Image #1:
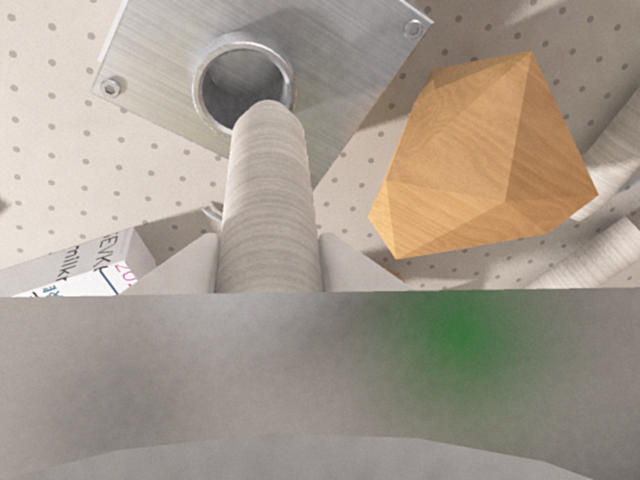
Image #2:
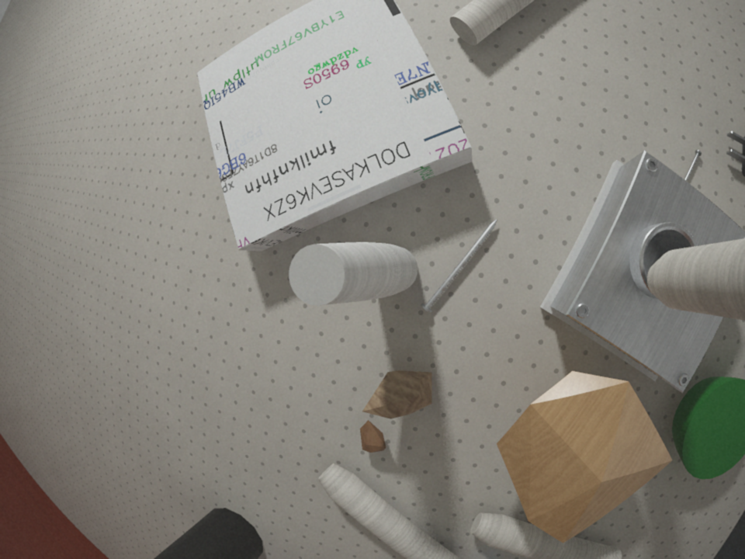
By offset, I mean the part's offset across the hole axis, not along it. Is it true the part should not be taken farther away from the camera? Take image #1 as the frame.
Yes
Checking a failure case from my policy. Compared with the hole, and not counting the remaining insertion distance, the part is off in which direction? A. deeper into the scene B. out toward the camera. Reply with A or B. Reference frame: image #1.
A
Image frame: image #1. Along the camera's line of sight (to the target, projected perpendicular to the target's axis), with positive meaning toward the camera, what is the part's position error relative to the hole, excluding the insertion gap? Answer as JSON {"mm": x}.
{"mm": -7.9}
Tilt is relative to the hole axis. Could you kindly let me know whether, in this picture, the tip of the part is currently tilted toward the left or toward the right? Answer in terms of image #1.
The tip is tilted toward the right.
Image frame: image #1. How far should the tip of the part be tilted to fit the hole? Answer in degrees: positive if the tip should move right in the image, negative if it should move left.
-2°
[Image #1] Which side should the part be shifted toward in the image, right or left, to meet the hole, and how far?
Left, 7.1 mm
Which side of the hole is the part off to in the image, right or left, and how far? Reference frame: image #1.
Right, 7.1 mm
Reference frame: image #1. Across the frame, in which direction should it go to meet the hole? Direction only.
left
